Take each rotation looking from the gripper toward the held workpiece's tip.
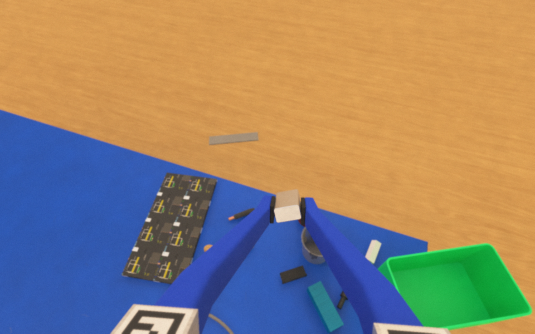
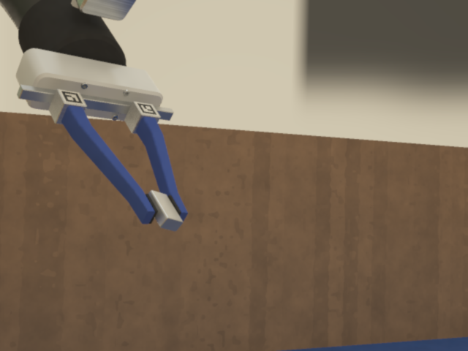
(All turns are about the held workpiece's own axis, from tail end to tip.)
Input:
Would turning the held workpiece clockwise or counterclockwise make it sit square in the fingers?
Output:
Clockwise
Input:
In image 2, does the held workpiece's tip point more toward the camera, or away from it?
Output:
Toward
